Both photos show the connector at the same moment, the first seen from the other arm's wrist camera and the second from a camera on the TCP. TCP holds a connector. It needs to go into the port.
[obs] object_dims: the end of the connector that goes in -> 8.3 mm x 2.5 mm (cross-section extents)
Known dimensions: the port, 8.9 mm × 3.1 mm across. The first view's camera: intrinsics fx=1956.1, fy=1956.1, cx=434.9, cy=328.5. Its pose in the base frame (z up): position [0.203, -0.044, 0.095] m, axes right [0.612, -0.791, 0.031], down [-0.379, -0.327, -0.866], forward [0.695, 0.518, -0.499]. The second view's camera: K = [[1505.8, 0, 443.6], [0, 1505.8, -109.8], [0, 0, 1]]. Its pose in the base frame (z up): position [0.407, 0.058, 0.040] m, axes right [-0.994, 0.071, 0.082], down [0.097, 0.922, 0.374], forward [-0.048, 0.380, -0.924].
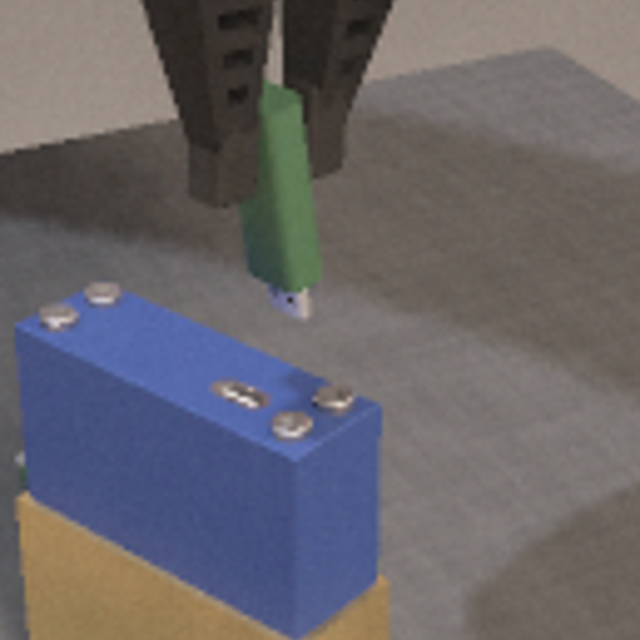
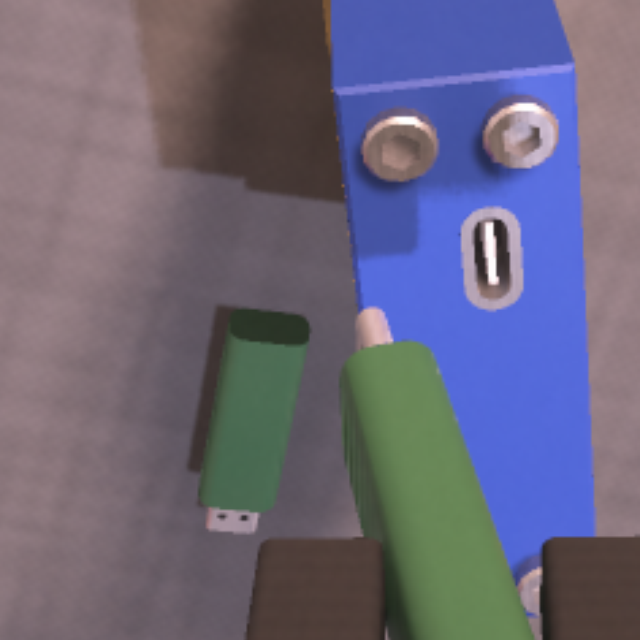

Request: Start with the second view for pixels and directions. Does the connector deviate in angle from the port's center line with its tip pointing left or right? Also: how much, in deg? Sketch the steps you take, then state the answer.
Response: Tip at (371, 346)
20 mm back along its center line: (423, 524)
If it were straight, that would be at (381, 530)
The difference has a component of 42.8 px right
At about 14.05 px/mm, that's 42.8 / 14.05 = 3.0 mm
Its tail end leans asin(3.0 / 20) = 9° that way, so its tip points left
Answer: left, 9°
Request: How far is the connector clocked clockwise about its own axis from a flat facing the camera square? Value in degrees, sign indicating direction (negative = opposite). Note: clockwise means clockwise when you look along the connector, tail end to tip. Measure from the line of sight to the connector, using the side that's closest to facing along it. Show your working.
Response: Across its tip, its midline runs from (356, 349) to (385, 344)
Square to the camera, that would run from (356, 351) to (385, 341)
So it's rolled about 12° clockwise
Answer: 12
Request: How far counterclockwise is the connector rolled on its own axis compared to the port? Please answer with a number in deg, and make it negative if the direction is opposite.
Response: -3
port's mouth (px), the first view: (241, 394)
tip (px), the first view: (290, 309)
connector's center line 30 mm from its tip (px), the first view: (268, 151)
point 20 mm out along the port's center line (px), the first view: (238, 285)
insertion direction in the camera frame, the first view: [-0.03, 0.87, 0.50]
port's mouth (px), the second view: (492, 258)
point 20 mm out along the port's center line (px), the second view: (520, 411)
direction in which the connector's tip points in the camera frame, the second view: [-0.23, -0.36, 0.90]
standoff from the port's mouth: 11.1 mm
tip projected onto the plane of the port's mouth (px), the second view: (366, 266)
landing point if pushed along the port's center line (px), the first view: (290, 367)
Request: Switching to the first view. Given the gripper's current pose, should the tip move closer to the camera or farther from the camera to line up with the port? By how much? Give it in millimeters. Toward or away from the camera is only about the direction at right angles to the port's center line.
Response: closer, 8.0 mm
